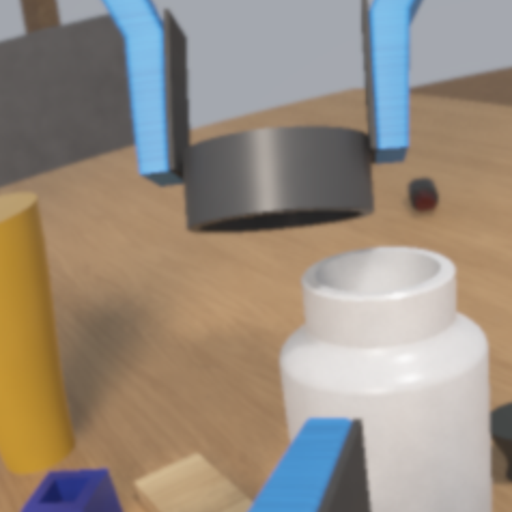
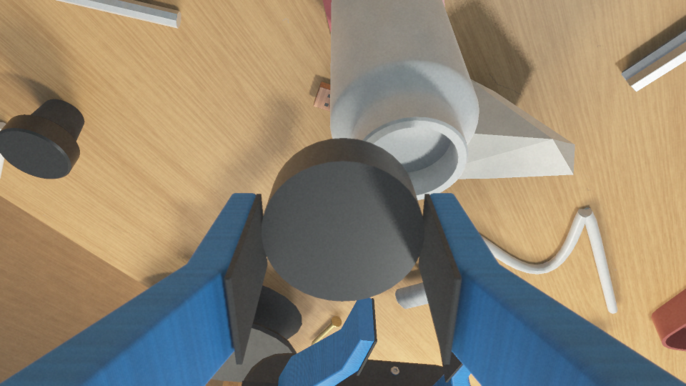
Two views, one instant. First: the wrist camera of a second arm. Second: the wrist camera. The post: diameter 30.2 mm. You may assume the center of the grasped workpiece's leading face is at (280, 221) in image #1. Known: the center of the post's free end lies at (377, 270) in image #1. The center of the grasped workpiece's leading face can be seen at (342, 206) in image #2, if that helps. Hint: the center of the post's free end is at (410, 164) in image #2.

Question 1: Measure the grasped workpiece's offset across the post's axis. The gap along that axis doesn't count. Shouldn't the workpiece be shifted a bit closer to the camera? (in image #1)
No

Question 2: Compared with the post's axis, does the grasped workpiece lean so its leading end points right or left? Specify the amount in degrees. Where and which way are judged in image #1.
0°

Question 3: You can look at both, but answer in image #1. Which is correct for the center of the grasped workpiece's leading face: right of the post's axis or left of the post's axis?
Left

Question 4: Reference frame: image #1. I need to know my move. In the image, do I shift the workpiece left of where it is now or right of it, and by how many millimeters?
Right of it, 17.8 mm

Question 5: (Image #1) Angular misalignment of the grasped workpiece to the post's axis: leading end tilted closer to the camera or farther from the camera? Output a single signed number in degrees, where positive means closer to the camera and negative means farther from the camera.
+21

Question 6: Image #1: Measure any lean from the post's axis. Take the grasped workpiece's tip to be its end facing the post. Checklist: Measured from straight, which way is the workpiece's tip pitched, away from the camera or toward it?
The tip is pitched 21° toward the camera.
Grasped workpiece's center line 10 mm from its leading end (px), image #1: (277, 169)
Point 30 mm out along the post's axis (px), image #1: (369, 118)
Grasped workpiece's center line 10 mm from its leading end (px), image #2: (342, 226)
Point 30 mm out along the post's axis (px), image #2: (425, 260)
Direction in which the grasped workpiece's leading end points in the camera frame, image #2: [0.00, -0.44, 0.90]
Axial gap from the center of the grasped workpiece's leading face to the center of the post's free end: 12.1 mm
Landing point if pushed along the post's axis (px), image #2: (342, 171)
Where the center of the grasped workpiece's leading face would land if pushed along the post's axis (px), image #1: (286, 281)

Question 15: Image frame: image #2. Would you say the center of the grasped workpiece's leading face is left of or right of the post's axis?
Left

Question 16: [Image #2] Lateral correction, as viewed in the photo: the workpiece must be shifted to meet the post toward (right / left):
Right
